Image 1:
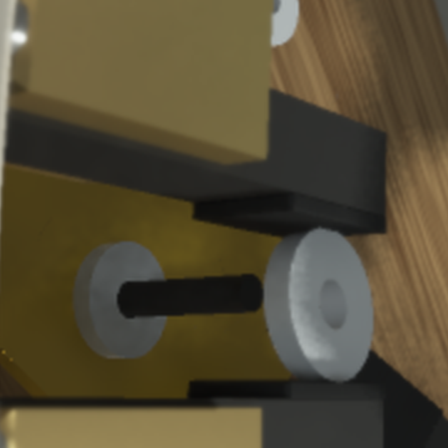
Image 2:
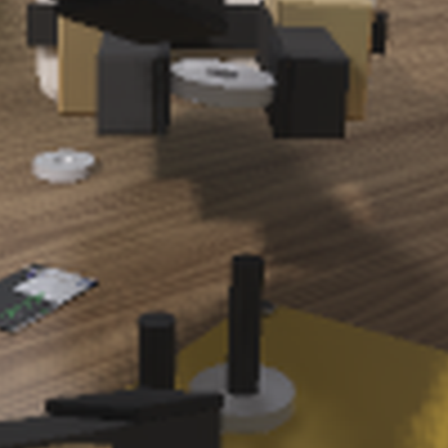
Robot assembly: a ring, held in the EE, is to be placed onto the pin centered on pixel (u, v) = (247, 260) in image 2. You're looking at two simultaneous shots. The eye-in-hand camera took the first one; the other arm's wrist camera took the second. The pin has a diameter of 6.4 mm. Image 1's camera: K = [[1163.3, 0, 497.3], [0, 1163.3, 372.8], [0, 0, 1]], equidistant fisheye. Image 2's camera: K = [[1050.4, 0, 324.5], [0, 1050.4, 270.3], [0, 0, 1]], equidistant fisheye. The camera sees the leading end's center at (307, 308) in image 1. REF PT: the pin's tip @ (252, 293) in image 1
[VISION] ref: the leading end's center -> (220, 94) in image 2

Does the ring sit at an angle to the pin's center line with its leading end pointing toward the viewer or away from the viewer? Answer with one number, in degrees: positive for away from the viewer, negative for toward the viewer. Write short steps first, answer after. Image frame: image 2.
If it were straight, the ring would be seen about 76° from end-on
It's seen about 76° from end-on
Its back end leans 76 - 76 = 0°
Final answer: 0
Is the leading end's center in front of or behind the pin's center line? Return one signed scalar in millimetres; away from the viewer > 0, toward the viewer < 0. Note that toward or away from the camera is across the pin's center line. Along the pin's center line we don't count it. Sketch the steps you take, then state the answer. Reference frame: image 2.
Image 2: leading end at (220, 94), pin at (247, 260)
Image 1: leading end at (307, 308), pin at (252, 293)
Let g be the gap along the axis, d the offset away from image 2's camera, and s the offset to the right in image 2
s ≈ -6.6 mm
In image 2 it looks 32.6 mm out along the axis: 0.92 g + 0.39 d + 0.01 s = 32.6
In image 1 it looks 7.4 mm out along the axis: 0.8 g - 0.59 d + 0.11 s = 7.4
Solving: g = 26.3 mm, d = 21.8 mm
Final answer: 21.8
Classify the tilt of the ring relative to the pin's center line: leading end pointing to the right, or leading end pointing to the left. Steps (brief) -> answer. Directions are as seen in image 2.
Leading end at (220, 94)
10 mm back along its center line: (227, 45)
If it were straight, that would be at (222, 44)
The difference has a component of 4.8 px to the right
At about 5.13 px/mm, that's 4.8 / 5.13 = 0.9 mm
Its back end leans asin(0.9 / 10) = 5° that way, so its leading end points to the left
Final answer: left
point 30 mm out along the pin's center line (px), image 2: (254, 104)
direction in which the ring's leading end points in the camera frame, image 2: [-0.16, 0.91, 0.39]
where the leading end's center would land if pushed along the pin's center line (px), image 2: (215, 217)
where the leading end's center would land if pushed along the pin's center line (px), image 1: (162, 314)
